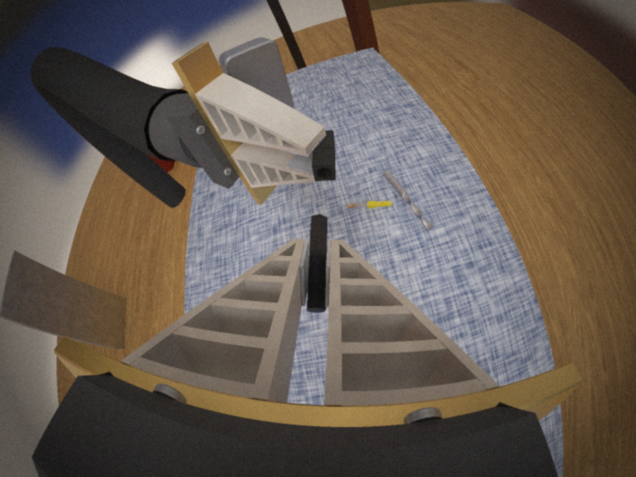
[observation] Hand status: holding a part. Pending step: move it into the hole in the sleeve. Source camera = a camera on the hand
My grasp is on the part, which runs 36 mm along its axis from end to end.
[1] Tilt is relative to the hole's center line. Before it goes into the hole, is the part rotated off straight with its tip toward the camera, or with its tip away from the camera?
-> It's rotated with its tip away from the camera.
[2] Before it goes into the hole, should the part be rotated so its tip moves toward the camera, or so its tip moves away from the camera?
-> It should be rotated so its tip moves toward the camera.
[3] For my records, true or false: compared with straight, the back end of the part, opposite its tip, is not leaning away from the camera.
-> True
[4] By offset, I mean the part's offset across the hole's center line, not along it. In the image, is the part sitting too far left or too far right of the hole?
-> Left
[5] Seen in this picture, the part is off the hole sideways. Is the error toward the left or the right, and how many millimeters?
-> Toward the left, 1.6 mm
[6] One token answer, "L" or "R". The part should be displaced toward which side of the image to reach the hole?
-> R
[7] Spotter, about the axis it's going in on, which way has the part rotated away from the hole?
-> Clockwise
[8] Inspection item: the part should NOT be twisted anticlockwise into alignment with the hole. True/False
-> False
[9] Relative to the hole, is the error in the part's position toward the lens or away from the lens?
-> Away from the lens
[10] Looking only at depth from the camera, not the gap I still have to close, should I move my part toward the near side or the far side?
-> Toward the near side.
